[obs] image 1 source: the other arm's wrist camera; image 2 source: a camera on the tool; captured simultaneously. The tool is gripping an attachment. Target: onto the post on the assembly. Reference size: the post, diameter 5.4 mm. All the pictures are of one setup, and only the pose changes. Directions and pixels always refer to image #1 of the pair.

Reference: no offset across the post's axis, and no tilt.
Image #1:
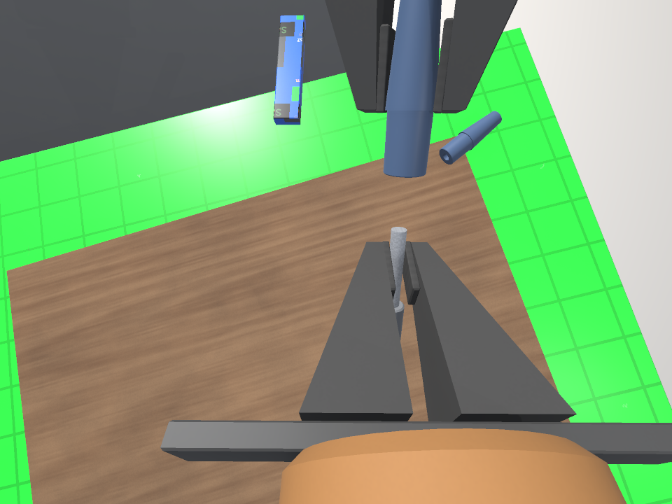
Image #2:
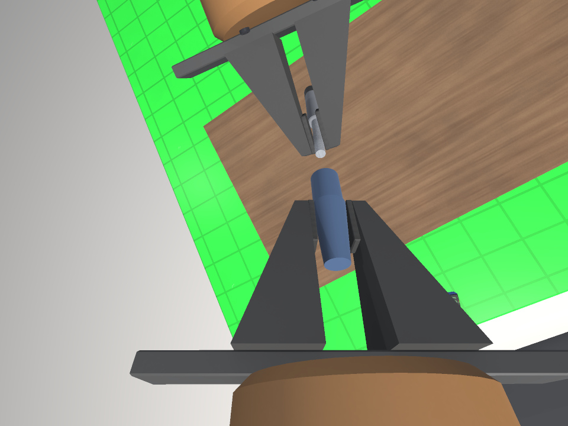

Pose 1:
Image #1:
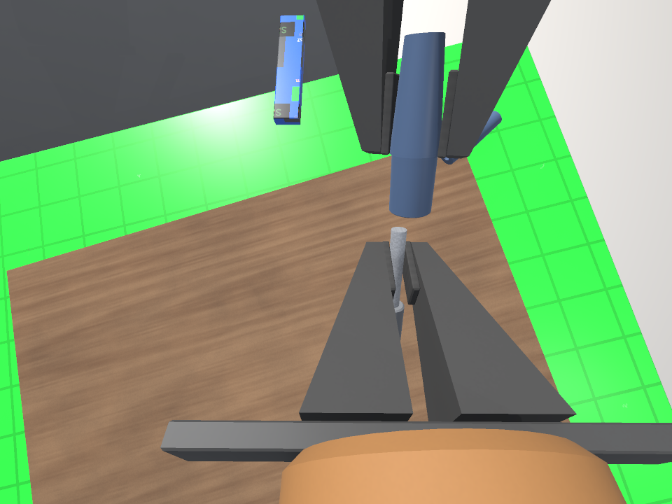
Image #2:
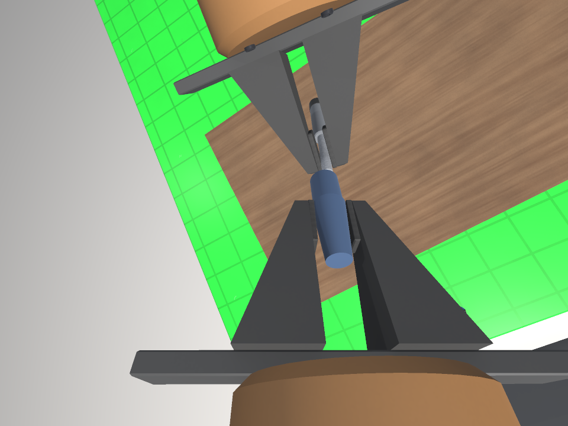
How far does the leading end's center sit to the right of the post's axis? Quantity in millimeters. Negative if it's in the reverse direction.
2.8
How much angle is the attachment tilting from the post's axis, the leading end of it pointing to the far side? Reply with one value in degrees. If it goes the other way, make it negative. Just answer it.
4
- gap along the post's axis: 7.9 mm
